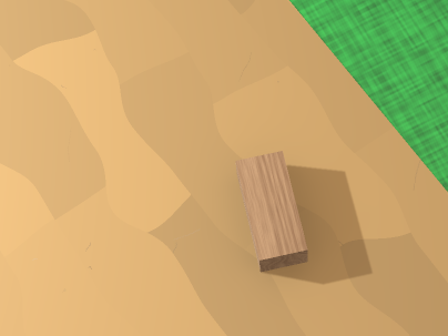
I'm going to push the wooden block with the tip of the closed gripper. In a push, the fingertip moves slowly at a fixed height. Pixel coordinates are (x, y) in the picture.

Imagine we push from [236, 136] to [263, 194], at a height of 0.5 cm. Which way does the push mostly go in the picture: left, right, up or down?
down

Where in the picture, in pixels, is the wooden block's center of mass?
[271, 211]

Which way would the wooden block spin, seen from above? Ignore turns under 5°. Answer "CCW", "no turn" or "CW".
no turn
